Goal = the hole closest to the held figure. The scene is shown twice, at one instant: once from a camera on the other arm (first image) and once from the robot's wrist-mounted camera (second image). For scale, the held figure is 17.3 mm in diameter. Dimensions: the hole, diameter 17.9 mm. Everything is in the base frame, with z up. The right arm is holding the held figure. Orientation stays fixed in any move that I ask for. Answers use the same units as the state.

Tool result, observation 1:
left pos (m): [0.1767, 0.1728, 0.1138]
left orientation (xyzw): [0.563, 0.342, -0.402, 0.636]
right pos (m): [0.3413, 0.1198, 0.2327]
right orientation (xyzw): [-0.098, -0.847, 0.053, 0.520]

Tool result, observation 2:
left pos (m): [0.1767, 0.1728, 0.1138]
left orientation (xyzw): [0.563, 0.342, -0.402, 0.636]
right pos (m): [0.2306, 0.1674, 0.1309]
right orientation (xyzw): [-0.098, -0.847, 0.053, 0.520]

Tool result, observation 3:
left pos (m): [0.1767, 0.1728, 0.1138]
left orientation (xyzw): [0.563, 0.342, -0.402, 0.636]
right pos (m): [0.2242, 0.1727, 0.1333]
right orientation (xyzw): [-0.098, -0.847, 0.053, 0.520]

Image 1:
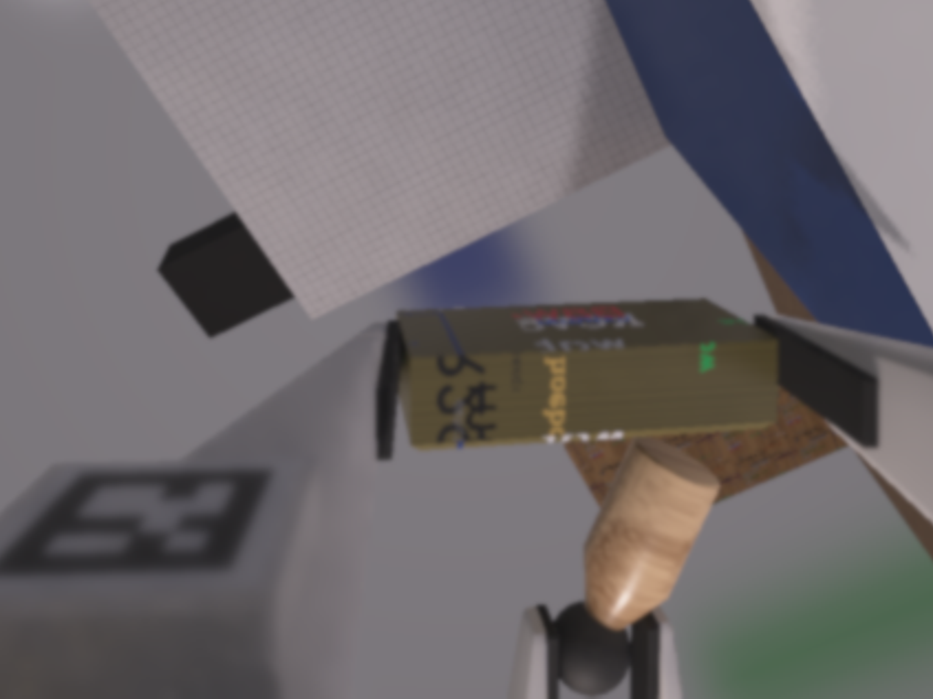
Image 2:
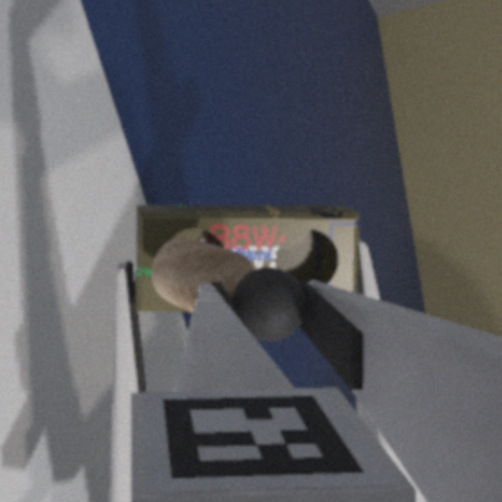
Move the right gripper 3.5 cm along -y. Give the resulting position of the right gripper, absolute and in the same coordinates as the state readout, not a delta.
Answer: [0.2242, 0.1377, 0.1333]
